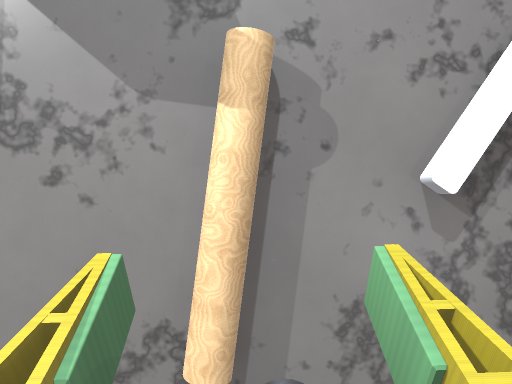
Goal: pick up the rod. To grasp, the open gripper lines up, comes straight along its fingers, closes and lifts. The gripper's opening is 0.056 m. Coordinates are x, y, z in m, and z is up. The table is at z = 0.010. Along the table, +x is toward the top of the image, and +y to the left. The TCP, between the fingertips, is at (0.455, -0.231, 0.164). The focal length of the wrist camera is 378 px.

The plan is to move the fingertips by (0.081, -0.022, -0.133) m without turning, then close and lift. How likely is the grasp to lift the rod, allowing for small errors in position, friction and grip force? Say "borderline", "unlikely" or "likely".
unlikely

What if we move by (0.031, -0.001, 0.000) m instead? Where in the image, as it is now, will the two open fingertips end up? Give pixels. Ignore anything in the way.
(133, 149) and (371, 143)

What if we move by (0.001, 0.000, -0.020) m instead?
(151, 262) and (346, 256)
